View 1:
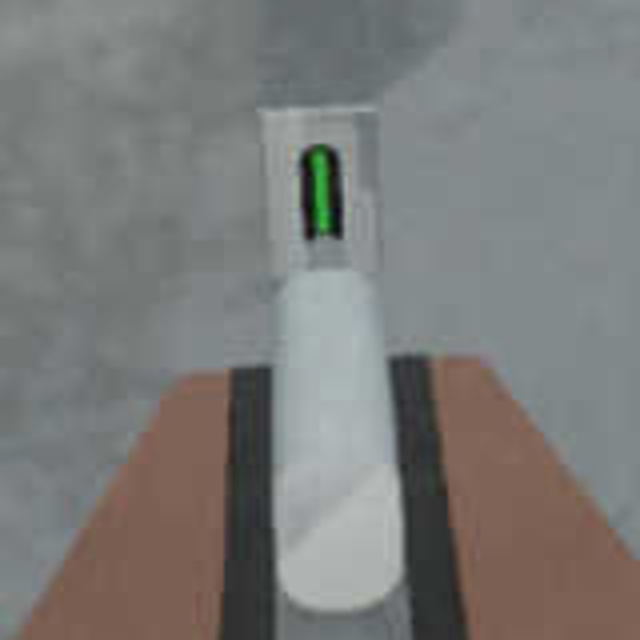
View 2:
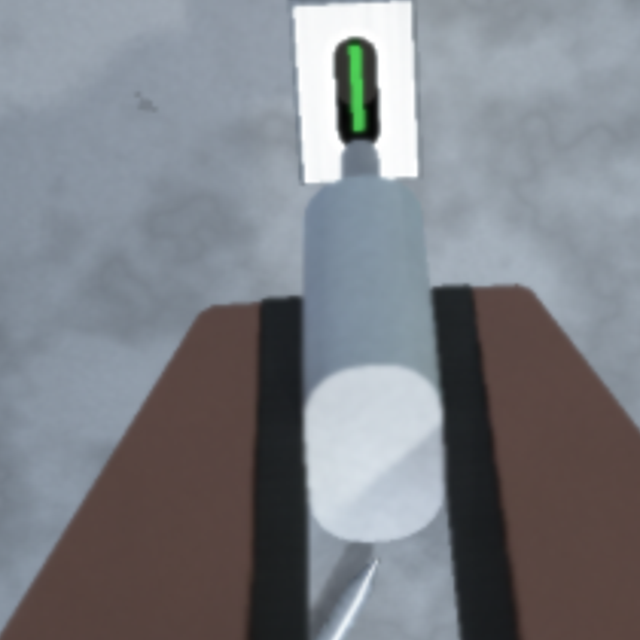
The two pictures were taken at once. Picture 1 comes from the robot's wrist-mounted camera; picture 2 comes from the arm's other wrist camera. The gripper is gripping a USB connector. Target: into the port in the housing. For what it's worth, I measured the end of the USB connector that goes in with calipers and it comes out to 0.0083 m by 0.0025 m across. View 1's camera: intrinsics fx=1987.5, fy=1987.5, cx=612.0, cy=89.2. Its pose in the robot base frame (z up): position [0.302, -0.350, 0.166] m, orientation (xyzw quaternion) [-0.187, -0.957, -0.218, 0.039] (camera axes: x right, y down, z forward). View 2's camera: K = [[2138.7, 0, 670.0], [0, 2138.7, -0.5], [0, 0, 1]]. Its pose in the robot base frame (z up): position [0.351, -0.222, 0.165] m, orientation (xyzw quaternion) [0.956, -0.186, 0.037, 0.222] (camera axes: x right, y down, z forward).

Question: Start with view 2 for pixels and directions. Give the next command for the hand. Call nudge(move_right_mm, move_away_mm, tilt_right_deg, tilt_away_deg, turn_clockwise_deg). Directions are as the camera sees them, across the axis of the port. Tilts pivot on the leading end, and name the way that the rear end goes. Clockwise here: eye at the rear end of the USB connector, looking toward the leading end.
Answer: nudge(0.0, -0.2, 0, 0, 0)
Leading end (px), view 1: (326, 286)
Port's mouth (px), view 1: (321, 197)
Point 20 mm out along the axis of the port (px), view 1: (329, 334)
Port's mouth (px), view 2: (357, 93)
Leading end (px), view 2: (361, 195)
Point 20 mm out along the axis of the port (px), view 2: (364, 240)
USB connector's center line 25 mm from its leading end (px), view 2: (373, 426)
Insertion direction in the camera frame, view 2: [-0.15, -0.41, 0.90]
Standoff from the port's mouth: 1.40 cm
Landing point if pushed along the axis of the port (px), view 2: (357, 96)
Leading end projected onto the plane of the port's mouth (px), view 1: (321, 194)
